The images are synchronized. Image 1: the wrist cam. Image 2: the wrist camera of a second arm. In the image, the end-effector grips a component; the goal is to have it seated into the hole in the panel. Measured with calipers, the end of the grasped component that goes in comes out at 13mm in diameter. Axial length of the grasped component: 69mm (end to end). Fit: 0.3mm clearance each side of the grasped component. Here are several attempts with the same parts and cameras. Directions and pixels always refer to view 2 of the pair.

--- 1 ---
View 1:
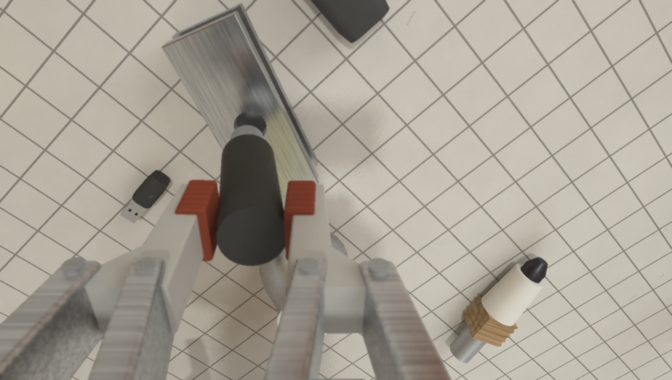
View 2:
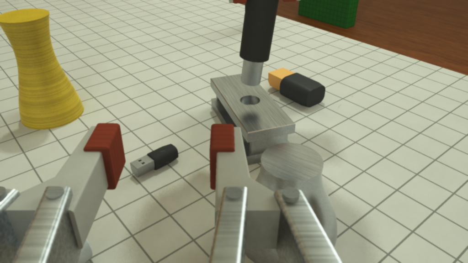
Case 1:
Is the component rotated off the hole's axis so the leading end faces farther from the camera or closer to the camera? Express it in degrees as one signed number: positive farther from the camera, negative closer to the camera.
-2
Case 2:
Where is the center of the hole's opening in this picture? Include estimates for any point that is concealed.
(250, 100)
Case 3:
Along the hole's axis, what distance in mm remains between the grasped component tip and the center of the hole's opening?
13.5 mm

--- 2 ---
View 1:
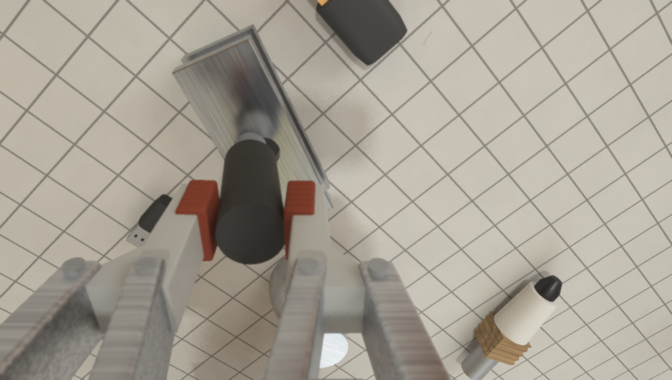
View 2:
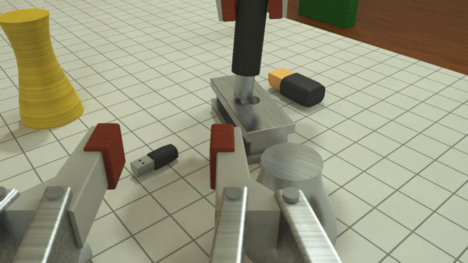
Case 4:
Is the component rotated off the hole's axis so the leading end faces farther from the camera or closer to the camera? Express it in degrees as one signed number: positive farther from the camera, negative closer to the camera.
-6
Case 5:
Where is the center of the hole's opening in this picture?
(250, 100)
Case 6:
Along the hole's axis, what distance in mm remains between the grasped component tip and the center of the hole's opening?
1.4 mm

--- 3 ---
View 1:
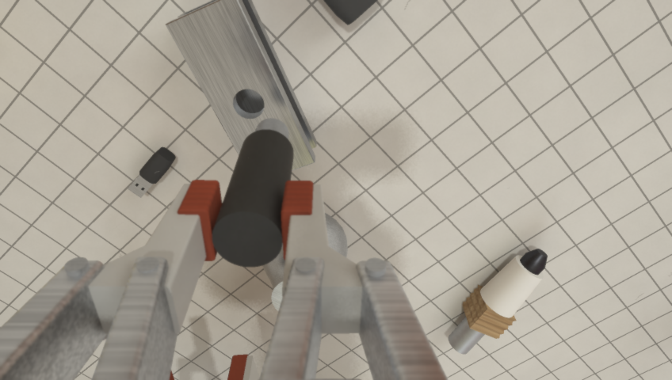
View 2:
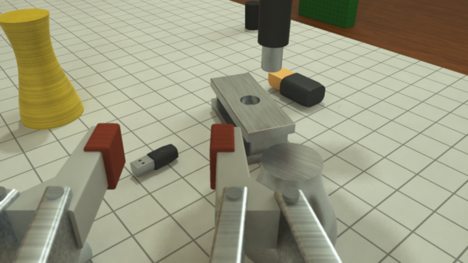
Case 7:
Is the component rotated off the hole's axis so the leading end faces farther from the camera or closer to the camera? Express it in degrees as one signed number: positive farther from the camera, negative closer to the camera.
2
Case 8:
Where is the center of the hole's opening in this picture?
(250, 100)
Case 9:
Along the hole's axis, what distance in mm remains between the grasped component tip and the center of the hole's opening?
24.8 mm

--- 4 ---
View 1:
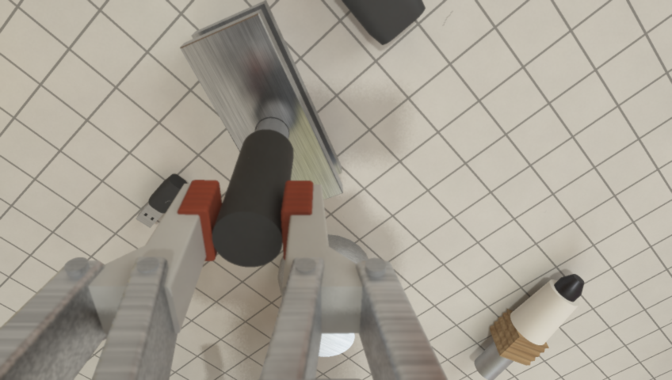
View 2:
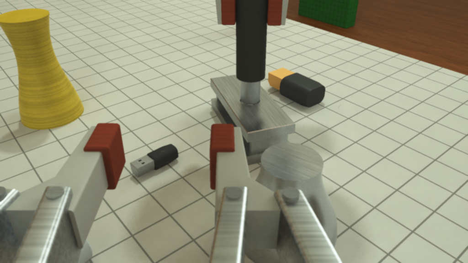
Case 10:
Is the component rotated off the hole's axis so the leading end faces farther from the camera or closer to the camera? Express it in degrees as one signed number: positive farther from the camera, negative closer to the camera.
0
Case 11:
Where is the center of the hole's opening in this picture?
(250, 100)
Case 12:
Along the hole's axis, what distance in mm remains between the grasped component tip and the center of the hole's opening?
0.2 mm

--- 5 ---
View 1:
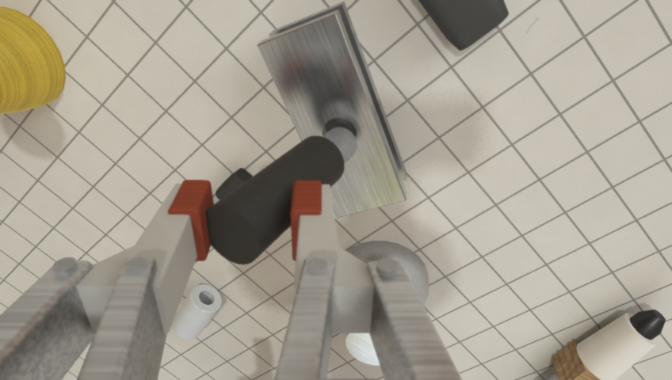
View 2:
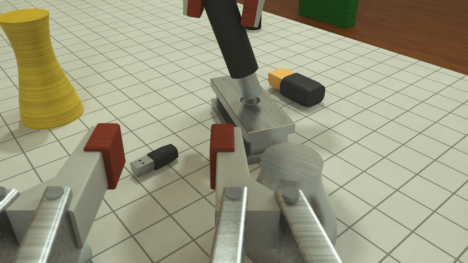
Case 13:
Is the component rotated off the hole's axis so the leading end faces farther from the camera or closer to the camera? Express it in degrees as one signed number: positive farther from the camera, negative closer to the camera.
-1
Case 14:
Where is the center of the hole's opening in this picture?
(250, 100)
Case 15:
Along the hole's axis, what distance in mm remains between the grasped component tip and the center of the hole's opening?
4.9 mm
